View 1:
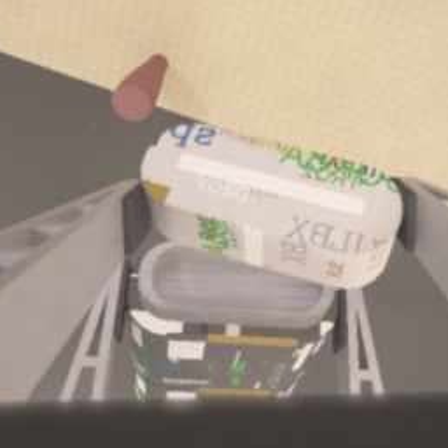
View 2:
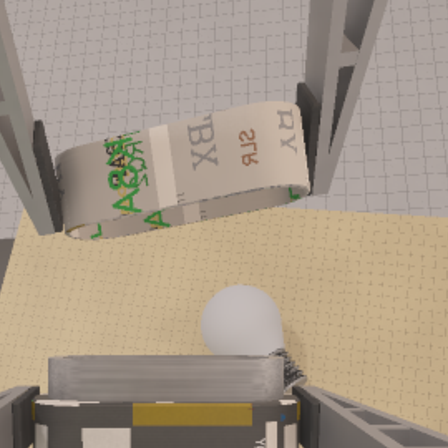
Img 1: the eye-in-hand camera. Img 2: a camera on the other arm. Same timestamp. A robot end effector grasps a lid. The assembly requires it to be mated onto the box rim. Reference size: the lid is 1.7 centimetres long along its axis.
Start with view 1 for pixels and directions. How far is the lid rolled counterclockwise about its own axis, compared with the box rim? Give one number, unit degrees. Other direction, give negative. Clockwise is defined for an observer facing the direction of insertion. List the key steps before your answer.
Across its leading end, its midline runs from [158, 194] to [387, 255]
Matched to the box rim, that would run from [149, 222] to [389, 225]
So it's rolled about 16° clockwise
Answer: -16
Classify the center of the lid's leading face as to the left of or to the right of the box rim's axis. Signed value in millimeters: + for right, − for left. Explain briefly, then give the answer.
Leading end at [269, 224], box rim at [239, 278]
Gap along the axis ≈ 32.6 mm
Pushed straight on, it lands at [253, 279]
Its miss has a component of 14.1 px right
Scale that way ≈ 3.58 px/mm
Offset = 14.1 / 3.58 = 3.9 mm
Answer: 3.9
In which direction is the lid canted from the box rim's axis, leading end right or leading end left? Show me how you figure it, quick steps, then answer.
Leading end at [269, 224]
10 mm back along its center line: [270, 202]
If it were straight, that would be at [276, 203]
The difference has a component of 6.1 px left
At about 4.44 px/mm, that's 6.1 / 4.44 = 1.4 mm
Its rear end leans asin(1.4 / 10) = 8° that way, so its leading end points right
Answer: Right
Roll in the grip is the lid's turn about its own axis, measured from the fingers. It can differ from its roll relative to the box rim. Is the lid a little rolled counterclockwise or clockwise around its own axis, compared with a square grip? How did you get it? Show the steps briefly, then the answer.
Across its leading end, its midline runs from [158, 194] to [387, 255]
Square in the fingers, that would run from [149, 225] to [388, 223]
So it's rolled about 18° clockwise
Answer: Clockwise
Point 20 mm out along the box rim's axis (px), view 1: [247, 246]
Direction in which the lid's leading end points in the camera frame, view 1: [-0.03, 0.58, 0.82]
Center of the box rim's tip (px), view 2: [165, 357]
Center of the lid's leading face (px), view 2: [183, 215]
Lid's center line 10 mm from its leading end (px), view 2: [177, 172]
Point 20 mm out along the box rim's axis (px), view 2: [165, 271]
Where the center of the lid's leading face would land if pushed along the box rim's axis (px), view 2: [183, 357]
